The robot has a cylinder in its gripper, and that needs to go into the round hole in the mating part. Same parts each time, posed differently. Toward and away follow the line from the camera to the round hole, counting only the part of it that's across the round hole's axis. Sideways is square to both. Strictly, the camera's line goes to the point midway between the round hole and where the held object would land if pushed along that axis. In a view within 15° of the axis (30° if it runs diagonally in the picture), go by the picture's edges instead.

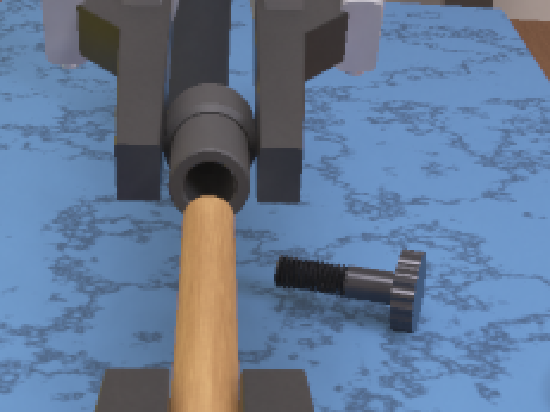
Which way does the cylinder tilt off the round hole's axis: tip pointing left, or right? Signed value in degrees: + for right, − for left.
0
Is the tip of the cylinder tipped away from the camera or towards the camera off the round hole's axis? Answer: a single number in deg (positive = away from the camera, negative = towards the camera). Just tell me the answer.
0
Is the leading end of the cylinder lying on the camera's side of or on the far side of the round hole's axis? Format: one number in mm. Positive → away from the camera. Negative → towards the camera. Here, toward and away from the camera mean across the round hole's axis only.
0
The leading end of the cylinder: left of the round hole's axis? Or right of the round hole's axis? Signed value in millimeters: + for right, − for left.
0
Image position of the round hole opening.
(209, 187)
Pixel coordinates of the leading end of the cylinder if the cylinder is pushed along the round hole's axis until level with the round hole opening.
(209, 187)
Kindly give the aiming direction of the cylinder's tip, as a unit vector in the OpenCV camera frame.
[-0.05, -0.34, 0.94]

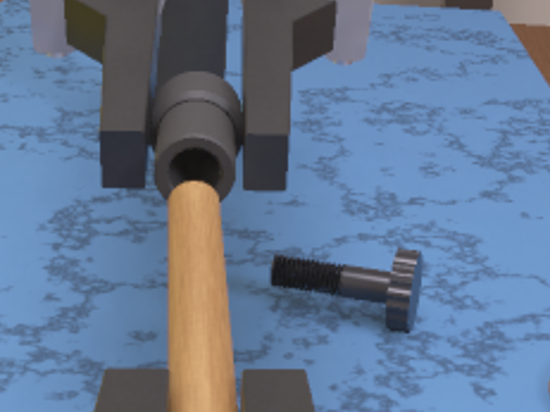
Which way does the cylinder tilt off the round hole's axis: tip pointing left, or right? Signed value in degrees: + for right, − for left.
-2
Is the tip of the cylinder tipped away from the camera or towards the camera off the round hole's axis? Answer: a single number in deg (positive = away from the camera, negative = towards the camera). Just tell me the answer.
-3
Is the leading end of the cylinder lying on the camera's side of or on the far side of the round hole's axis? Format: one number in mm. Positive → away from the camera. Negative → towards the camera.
0
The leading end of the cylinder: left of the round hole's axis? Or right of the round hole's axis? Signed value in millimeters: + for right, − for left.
0
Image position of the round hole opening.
(194, 173)
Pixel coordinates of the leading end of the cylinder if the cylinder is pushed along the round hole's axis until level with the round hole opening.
(194, 174)
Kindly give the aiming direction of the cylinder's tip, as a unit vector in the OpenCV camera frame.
[-0.09, -0.39, 0.92]

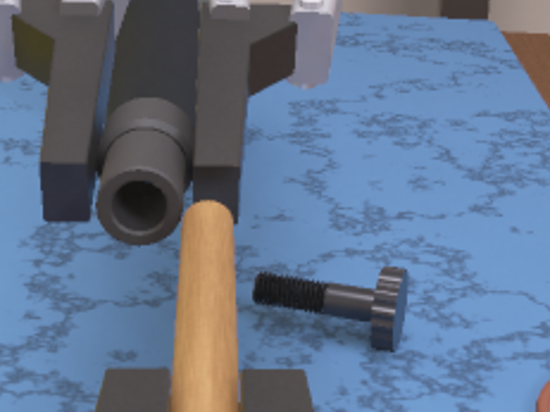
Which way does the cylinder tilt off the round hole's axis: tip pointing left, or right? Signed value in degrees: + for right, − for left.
0
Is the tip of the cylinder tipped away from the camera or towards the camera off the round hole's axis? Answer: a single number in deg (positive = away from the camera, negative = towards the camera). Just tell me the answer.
1
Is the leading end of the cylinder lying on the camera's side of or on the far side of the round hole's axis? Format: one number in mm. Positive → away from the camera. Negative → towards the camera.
1
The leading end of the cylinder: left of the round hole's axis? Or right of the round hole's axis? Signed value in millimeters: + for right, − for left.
10
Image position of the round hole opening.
(139, 207)
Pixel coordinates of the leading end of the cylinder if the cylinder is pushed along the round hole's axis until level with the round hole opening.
(207, 220)
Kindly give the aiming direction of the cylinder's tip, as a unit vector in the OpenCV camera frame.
[-0.06, -0.33, 0.94]

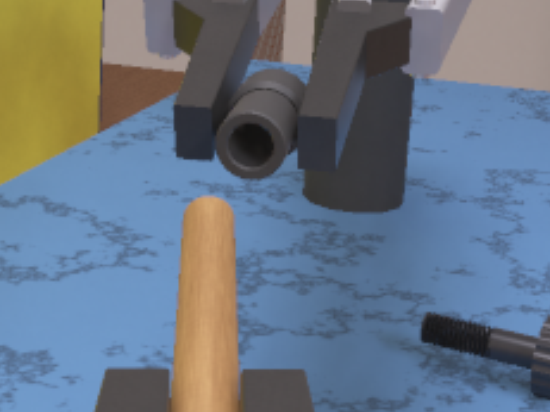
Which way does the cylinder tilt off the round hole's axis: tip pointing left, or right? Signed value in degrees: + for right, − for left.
-12
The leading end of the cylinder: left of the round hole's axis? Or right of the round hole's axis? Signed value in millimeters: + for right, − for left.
0
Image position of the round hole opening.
(250, 146)
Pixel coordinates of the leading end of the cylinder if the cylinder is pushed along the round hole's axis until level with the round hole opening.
(251, 146)
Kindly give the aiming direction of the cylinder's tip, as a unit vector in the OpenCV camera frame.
[-0.05, -0.34, 0.94]

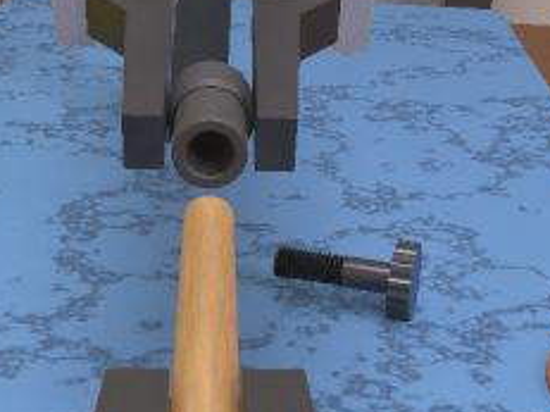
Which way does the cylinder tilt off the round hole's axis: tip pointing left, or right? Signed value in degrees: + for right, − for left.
0
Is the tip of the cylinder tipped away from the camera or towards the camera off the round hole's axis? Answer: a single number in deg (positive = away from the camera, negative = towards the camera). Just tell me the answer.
0
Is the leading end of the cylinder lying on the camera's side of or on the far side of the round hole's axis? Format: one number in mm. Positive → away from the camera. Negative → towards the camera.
0
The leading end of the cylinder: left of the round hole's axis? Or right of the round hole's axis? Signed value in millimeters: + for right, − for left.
0
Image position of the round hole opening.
(209, 154)
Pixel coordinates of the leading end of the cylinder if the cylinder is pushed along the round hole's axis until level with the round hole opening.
(209, 154)
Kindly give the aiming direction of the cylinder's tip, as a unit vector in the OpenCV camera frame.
[-0.05, -0.34, 0.94]

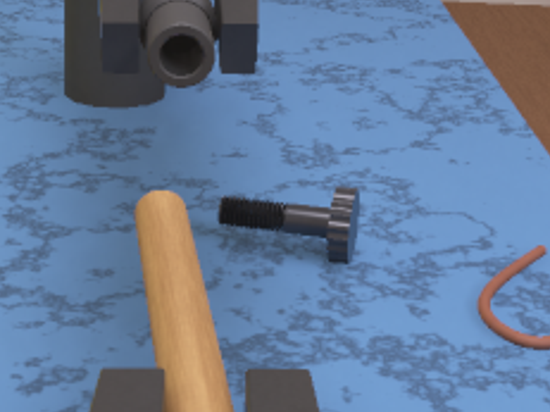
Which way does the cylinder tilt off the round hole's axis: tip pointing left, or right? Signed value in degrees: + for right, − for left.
-4
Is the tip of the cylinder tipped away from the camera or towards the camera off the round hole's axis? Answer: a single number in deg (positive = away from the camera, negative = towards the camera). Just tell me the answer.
-1
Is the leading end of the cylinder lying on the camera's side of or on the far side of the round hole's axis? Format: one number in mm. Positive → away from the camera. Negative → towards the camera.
6
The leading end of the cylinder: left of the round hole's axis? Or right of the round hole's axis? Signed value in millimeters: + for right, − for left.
-5
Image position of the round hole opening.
(181, 56)
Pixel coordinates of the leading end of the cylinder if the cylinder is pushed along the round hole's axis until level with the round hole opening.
(154, 88)
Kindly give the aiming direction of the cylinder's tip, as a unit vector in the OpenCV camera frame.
[-0.18, -0.36, 0.91]

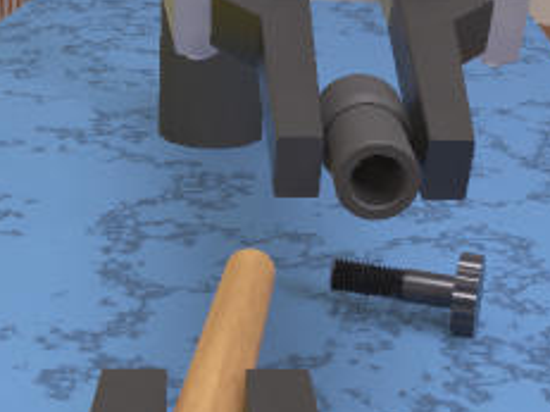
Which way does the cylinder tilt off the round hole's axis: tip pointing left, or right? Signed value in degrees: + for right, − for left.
4
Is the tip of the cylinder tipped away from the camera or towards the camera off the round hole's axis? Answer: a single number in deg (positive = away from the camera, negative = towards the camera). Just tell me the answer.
11
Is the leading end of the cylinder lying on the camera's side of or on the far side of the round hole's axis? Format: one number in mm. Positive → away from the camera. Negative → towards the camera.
11
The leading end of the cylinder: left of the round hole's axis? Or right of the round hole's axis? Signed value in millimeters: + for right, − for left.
-21
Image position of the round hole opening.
(377, 181)
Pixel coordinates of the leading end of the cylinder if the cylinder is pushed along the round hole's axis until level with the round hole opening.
(250, 269)
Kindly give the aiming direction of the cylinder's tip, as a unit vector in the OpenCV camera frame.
[0.05, -0.17, 0.98]
